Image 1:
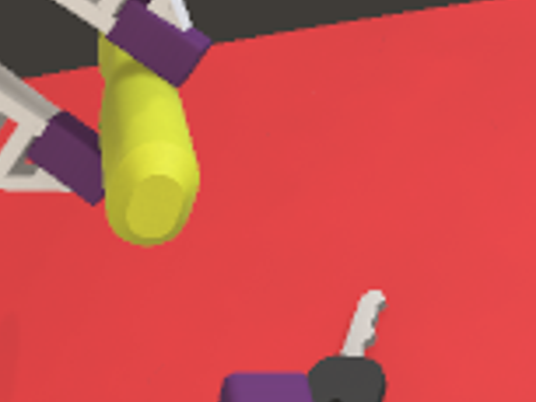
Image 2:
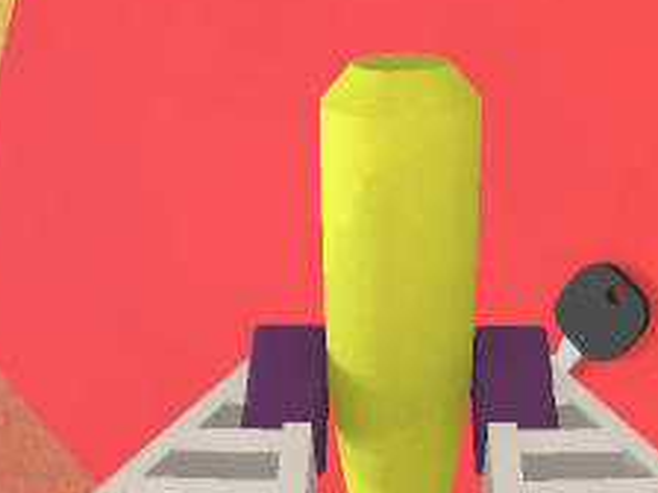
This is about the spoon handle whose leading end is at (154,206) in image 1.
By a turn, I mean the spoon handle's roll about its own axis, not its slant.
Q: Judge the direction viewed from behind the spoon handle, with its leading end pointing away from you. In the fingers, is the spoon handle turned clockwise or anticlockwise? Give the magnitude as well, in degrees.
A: Clockwise, 16 degrees

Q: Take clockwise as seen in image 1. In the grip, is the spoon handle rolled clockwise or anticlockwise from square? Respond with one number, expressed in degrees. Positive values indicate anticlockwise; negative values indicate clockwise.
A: 16

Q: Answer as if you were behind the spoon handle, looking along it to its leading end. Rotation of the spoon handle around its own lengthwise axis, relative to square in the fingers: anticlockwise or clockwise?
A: Clockwise

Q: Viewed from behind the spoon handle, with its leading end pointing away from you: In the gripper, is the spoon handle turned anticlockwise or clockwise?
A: Clockwise
